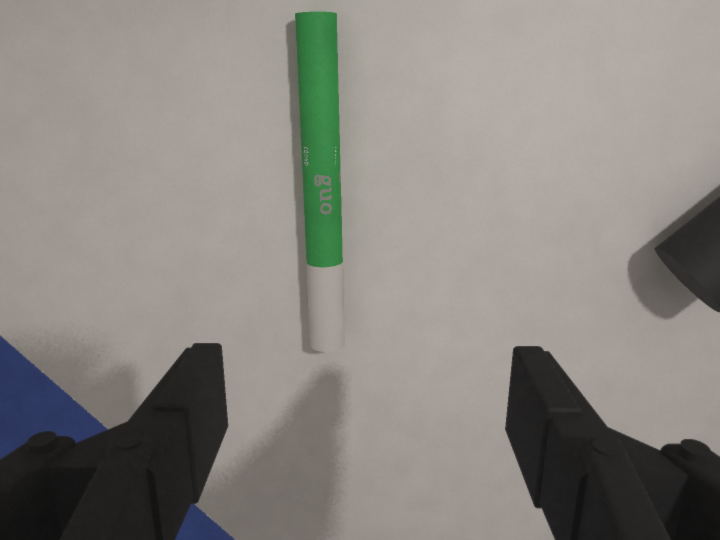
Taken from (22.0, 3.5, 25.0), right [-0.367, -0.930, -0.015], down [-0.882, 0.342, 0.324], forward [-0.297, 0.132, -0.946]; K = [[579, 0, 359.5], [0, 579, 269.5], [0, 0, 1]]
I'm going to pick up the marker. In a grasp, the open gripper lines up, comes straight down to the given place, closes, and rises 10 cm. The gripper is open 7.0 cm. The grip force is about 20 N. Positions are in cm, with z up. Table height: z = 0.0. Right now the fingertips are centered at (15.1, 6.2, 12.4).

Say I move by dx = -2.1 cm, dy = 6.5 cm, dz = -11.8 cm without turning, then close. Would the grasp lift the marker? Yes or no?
No

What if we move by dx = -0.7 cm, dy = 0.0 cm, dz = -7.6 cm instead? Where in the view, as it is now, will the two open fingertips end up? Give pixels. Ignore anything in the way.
(281, 297) and (467, 299)

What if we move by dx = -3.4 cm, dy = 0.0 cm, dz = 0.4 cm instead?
(279, 502) and (550, 506)

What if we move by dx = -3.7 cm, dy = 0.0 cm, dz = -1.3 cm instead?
(291, 466) and (534, 469)

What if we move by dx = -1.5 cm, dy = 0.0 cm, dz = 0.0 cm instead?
(251, 434) and (525, 437)
